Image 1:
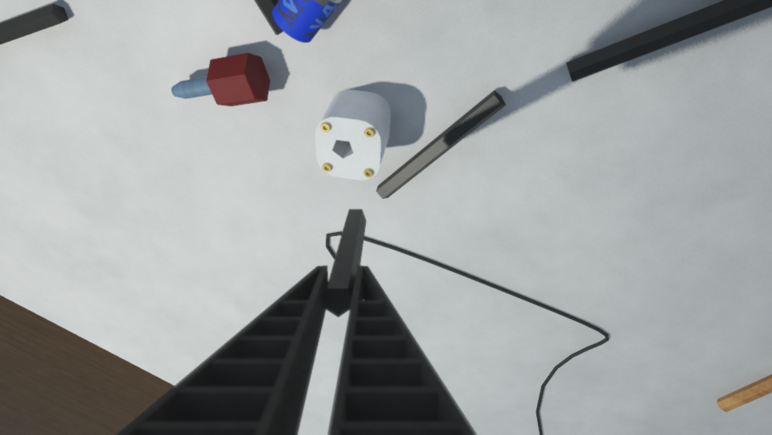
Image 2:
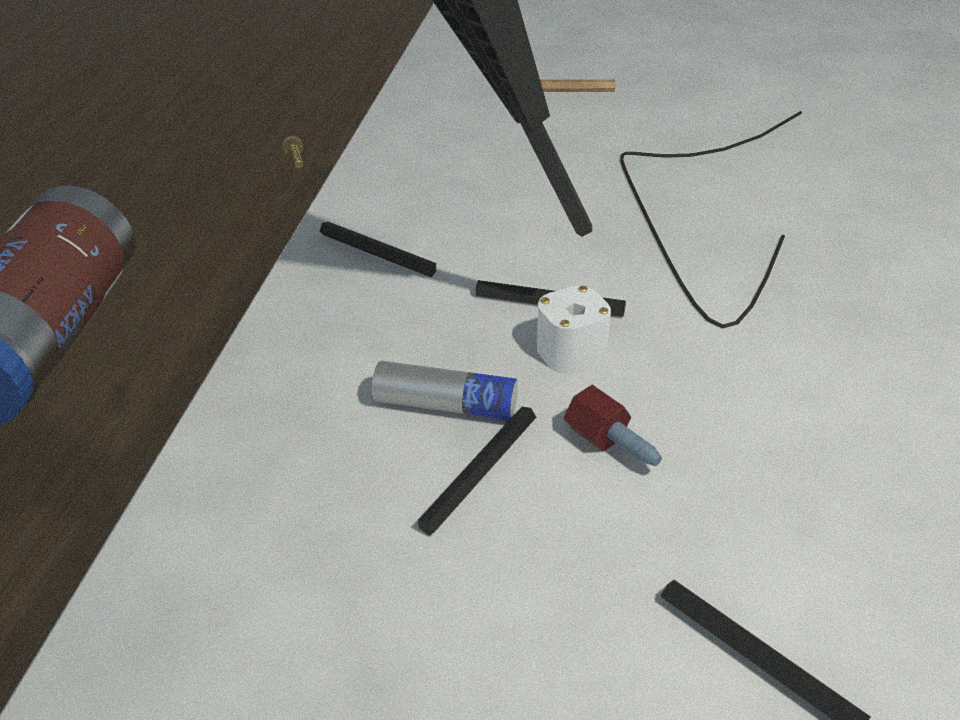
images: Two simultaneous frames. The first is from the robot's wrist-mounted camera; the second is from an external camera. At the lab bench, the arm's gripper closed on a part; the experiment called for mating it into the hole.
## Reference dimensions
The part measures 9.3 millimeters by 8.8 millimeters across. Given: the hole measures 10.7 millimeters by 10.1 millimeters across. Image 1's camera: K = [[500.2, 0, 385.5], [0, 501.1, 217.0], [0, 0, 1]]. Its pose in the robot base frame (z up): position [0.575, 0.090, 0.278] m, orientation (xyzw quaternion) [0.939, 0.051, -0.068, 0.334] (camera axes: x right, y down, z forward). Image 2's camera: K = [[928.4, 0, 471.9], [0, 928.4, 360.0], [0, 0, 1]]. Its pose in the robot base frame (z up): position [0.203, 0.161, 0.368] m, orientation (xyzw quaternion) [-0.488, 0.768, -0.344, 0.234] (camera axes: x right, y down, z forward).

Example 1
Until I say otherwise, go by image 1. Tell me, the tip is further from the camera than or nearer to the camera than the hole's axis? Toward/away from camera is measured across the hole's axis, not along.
Further
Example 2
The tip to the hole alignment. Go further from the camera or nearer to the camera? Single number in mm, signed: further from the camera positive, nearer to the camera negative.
-6.4
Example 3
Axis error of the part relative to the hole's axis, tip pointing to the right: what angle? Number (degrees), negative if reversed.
0
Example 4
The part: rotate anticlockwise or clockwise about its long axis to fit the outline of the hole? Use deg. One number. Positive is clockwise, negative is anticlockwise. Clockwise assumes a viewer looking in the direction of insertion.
5
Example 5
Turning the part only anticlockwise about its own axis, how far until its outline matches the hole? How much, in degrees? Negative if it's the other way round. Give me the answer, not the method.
-5
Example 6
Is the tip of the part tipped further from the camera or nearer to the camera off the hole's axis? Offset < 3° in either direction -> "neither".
Further
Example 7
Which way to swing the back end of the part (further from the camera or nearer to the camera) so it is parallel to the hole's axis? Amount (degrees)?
25° further
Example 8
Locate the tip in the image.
(355, 217)
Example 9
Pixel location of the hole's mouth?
(342, 148)
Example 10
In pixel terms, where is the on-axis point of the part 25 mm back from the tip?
(352, 234)
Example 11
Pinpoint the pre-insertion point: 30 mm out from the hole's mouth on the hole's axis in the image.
(327, 184)
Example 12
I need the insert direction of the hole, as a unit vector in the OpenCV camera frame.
[0.16, -0.62, 0.77]
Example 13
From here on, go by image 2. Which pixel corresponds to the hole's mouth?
(576, 309)
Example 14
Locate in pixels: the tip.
(584, 230)
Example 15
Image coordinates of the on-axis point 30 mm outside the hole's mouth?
(579, 261)
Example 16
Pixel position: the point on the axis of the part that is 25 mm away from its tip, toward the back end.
(566, 192)
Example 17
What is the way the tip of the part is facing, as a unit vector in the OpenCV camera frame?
[0.44, 0.65, 0.62]
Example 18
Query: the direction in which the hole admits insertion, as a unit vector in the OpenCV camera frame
[0.02, 0.76, 0.65]
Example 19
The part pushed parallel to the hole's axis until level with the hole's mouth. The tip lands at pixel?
(581, 288)
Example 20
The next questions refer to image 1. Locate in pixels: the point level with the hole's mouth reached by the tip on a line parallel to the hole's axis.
(371, 171)
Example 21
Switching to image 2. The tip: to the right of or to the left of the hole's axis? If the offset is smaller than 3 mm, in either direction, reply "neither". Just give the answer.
neither
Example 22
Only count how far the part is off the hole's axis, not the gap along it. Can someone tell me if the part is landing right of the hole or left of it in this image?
It's landing right of it.
